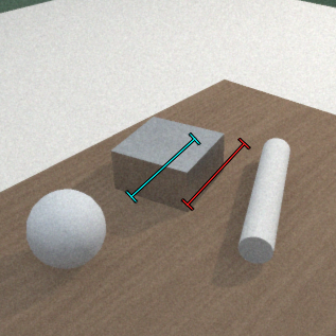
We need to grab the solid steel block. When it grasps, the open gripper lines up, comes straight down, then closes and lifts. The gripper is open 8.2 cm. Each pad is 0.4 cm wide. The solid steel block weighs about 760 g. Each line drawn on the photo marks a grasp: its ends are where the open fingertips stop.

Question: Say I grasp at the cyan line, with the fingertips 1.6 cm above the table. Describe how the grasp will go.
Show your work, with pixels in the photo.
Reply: Open fingertips: (131, 196) and (194, 138)
Way in: clear.
The fingers overlap it by 1.5 cm from their tips.
Width at the pads: 5.4 cm
Once gripped, the pads press on it head-on.
Weight: about 760 g
Center of mass: (169, 161), 0.1 cm horizontally from the middle of where it's gripped
The pads can hold that.
Answer: It's held firmly, and lifts cleanly.
